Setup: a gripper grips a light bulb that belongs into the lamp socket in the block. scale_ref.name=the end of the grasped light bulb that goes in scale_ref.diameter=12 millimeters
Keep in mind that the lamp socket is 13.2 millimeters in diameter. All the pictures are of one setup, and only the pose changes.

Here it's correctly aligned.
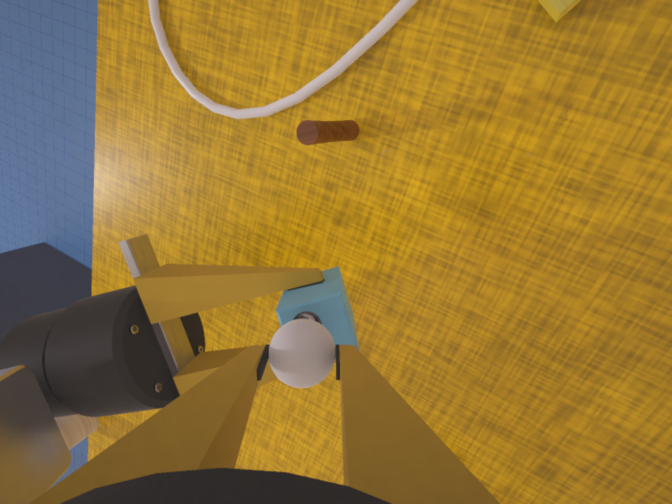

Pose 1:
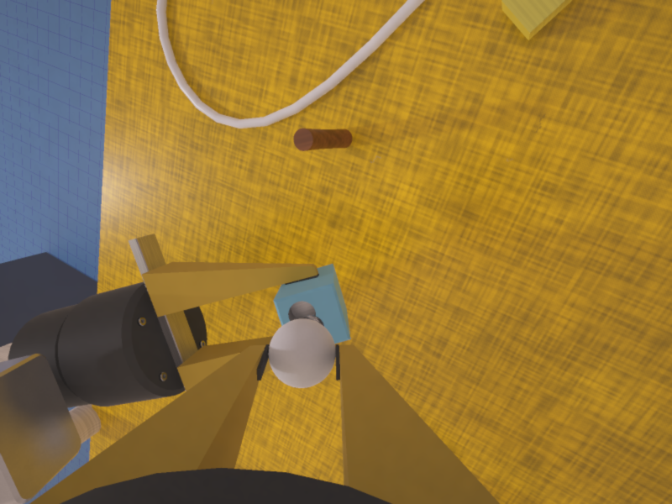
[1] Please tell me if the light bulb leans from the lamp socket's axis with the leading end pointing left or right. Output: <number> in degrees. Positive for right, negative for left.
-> 4
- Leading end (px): [311, 327]
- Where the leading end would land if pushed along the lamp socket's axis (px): [313, 316]

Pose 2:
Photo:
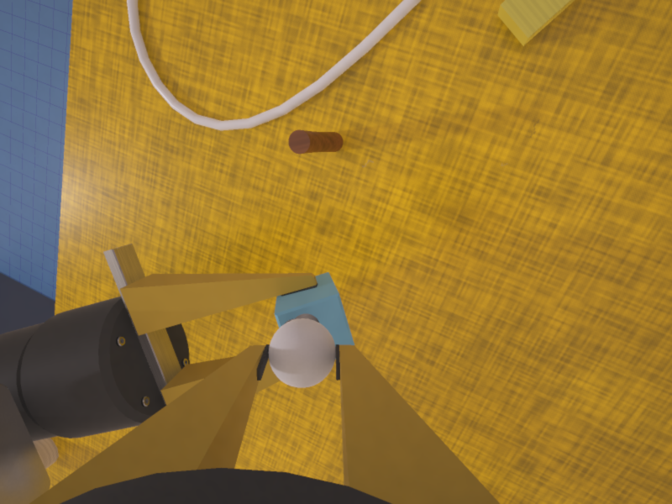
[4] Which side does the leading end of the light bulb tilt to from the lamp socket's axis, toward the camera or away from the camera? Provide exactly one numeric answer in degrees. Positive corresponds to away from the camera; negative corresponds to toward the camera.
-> 2
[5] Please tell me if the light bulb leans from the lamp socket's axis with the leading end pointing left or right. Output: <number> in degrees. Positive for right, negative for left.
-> -6
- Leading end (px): [294, 331]
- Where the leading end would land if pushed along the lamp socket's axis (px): [294, 329]

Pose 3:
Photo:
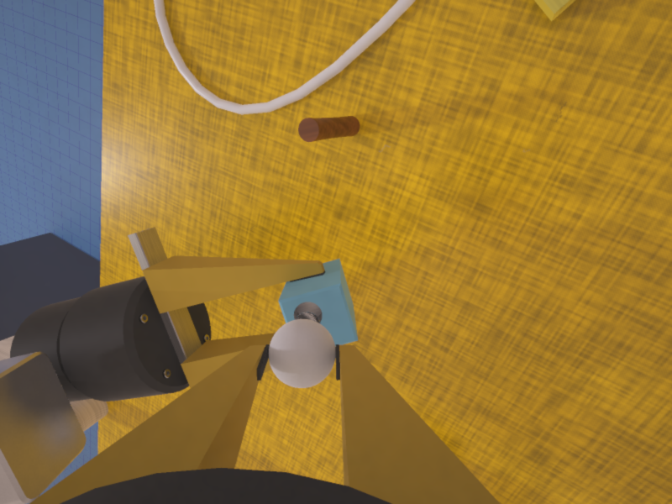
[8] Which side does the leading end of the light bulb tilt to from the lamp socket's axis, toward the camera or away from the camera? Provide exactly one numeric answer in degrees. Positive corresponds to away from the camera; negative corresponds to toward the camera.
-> 0
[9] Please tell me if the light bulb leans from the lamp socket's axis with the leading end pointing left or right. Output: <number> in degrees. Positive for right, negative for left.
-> 0
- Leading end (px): [307, 324]
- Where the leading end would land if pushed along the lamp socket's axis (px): [308, 316]
